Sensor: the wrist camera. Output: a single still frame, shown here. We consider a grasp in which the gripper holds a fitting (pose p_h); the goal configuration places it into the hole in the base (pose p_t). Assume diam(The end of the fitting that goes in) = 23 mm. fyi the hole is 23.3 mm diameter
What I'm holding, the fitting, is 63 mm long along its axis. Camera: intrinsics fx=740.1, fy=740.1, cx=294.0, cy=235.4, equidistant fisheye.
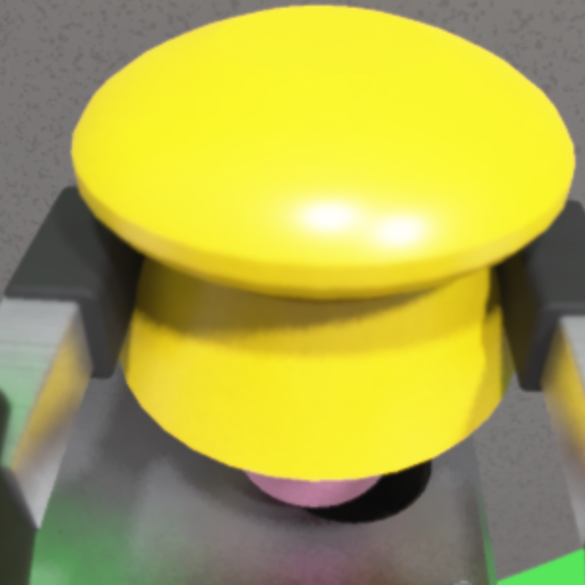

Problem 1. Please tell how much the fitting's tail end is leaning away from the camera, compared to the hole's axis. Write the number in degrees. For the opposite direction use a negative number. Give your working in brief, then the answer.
If it were straight, the fitting would be seen about 42° from end-on
It's seen about 40° from end-on
Its tail end leans 42 - 40 = 2° closer to the camera, so its tip points farther from the camera
Answer: -2
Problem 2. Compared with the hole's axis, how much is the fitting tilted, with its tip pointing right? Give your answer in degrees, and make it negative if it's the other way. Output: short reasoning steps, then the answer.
Tip at x=314, y=447
50 mm back along its center line: x=323, y=147
If it were straight, that would be at x=309, y=140
The difference has a component of 14.1 px right
At about 9.1 px/mm, that's 14.1 / 9.1 = 1.5 mm
Its tail end leans asin(1.5 / 50) = 2° that way, so its tip points left
Answer: -2
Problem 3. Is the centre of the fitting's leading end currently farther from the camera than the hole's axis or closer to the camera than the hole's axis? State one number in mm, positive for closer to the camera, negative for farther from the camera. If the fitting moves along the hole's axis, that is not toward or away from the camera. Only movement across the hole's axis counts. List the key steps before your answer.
Tip at x=314, y=447, hole at x=353, y=460
Gap along the axis ≈ 6.2 mm
Pushed straight in, it lands at x=314, y=473
Its miss has a component of 13.4 px closer to the camera
Scale that way ≈ 4.79 px/mm
Offset = 13.4 / 4.79 = 2.8 mm
Answer: 2.8
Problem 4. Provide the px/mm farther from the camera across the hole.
4.7
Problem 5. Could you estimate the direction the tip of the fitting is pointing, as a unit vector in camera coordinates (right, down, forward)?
[0.00, 0.83, 0.56]
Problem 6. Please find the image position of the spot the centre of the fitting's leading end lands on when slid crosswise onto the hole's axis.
x=354, y=434
